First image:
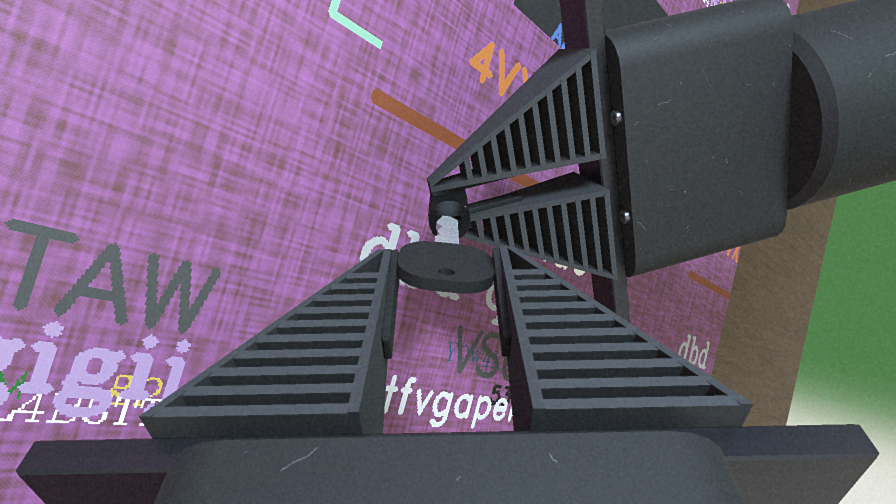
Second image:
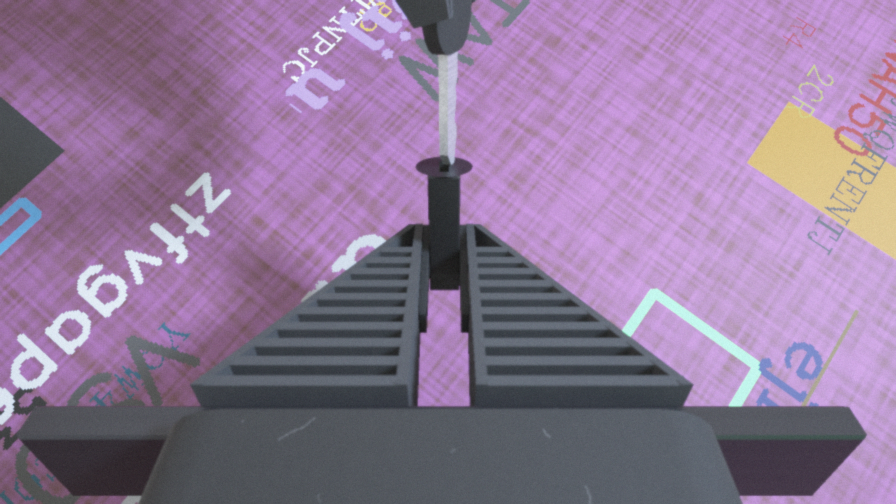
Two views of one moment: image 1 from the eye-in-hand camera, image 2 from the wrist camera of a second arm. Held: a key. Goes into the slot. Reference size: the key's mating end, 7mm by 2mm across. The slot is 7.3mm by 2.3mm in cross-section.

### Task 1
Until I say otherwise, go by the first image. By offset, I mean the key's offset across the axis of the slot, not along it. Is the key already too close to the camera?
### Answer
Yes
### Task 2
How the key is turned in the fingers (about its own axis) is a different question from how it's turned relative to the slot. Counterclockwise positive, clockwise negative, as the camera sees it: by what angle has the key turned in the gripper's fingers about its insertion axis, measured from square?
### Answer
-7°
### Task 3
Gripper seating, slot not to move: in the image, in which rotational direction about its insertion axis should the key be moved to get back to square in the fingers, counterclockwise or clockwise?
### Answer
Counterclockwise
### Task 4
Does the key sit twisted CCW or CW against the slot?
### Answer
It sits twisted 18° CW.
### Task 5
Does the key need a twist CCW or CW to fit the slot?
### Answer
It needs an 18° twist CCW.
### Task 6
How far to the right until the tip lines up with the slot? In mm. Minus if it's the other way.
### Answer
1
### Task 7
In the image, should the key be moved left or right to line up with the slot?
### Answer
Right
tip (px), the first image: x=445, y=219
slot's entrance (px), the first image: x=449, y=221
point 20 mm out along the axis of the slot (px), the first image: x=450, y=244
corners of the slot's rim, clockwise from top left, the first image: x=437, y=219, x=460, y=215, x=461, y=222, x=438, y=226
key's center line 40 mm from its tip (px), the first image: x=445, y=272
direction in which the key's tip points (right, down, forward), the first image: [-0.01, -0.38, 0.92]
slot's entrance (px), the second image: x=444, y=166
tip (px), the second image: x=448, y=162
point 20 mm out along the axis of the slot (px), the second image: x=443, y=75
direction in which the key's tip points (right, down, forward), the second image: [0.00, 0.87, 0.50]
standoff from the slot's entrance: 0 mm
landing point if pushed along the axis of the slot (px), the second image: x=448, y=164
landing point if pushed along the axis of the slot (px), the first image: x=445, y=218
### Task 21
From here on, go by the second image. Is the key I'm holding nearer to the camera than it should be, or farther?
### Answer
It's farther than it should be.
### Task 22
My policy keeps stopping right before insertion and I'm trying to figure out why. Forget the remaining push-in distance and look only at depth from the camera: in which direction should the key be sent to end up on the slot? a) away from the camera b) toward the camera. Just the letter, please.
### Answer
b
